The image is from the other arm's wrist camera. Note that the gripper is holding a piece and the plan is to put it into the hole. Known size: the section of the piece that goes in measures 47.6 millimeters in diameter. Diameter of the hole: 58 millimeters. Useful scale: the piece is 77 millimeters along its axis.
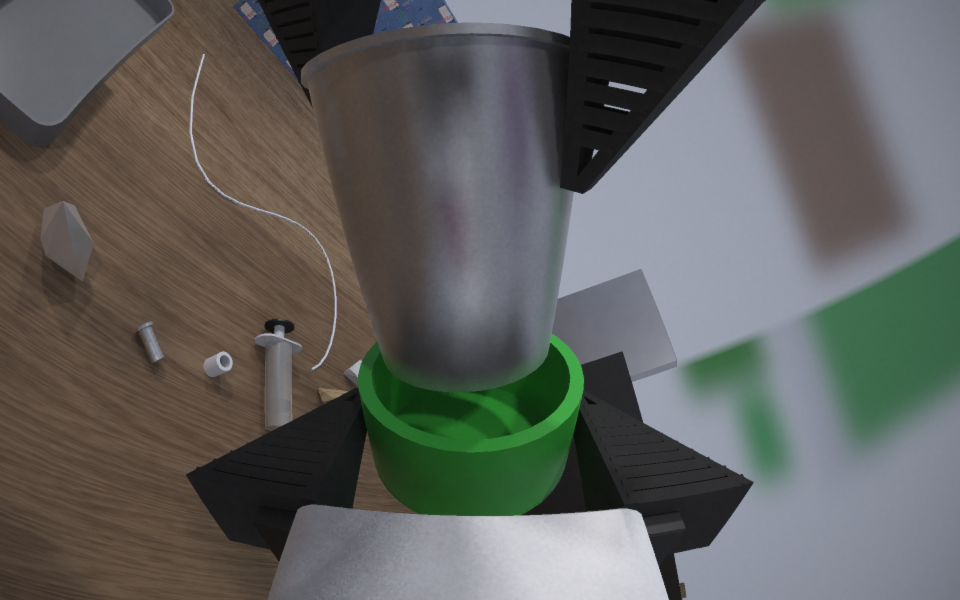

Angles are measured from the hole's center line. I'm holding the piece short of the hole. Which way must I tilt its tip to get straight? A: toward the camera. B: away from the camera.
B
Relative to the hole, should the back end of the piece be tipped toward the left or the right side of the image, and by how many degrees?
Toward the right side, 4 degrees
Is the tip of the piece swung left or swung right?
It's swung right.
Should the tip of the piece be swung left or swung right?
It should be swung left.
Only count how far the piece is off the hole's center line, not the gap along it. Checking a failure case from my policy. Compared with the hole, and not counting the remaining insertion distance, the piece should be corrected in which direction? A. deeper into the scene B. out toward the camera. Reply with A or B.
B
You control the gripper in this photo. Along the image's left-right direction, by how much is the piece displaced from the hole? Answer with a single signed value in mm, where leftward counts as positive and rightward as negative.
+1.6 mm
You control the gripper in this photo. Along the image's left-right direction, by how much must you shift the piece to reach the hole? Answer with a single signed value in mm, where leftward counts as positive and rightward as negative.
-1.6 mm
